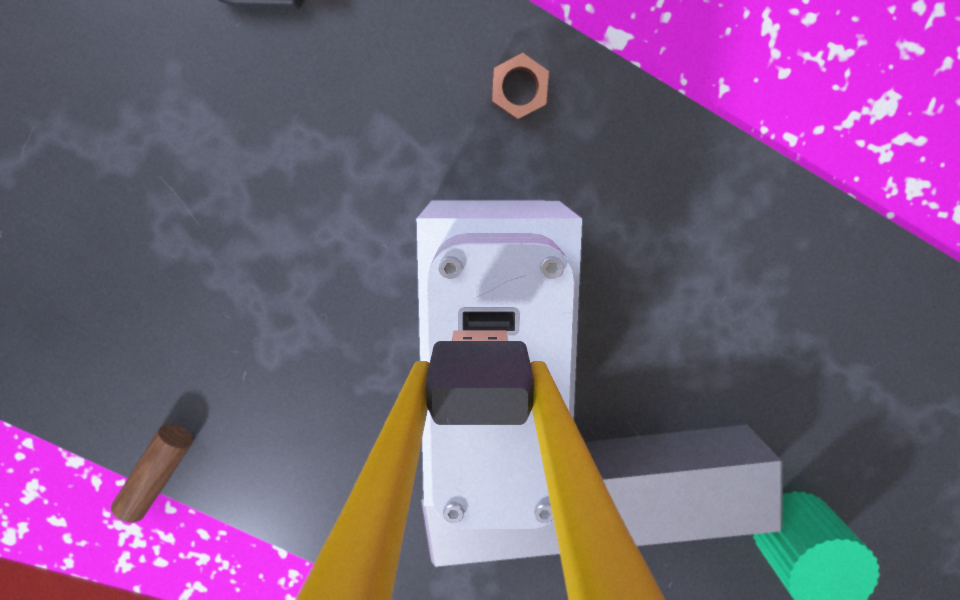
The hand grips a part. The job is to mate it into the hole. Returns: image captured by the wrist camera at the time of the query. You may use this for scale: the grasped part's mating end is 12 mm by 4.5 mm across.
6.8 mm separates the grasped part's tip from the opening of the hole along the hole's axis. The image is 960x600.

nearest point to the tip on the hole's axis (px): x=489, y=330
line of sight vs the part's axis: 18°
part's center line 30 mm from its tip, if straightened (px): x=479, y=393
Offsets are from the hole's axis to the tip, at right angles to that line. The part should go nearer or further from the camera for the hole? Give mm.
Nearer, 2 mm.
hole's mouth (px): x=488, y=321
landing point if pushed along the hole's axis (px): x=480, y=330
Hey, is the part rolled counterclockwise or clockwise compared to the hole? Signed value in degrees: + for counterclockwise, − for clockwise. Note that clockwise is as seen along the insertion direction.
0
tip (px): x=480, y=339
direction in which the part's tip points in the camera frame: [0.00, -0.25, 0.97]
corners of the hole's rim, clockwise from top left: x=462, y=311, x=515, y=311, x=515, y=331, x=462, y=331
